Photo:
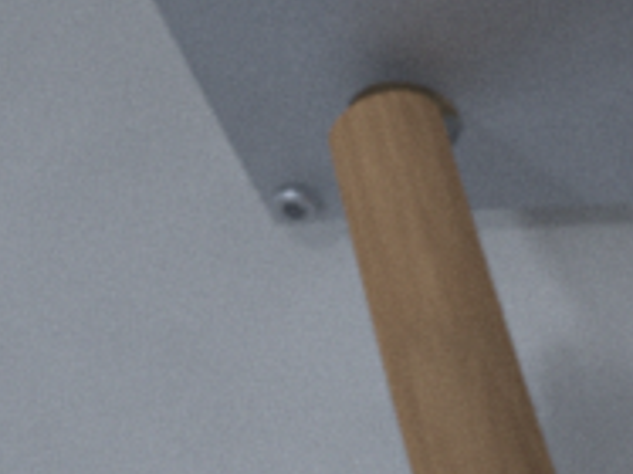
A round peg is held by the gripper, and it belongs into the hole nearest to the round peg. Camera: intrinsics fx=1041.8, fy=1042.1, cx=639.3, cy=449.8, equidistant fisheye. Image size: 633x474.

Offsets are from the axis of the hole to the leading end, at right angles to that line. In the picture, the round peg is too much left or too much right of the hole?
Too much left
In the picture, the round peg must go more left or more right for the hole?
More right
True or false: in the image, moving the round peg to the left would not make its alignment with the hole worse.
False
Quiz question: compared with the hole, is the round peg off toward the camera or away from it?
Toward it
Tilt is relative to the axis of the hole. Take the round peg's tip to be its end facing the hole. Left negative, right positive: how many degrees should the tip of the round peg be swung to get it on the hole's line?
21°
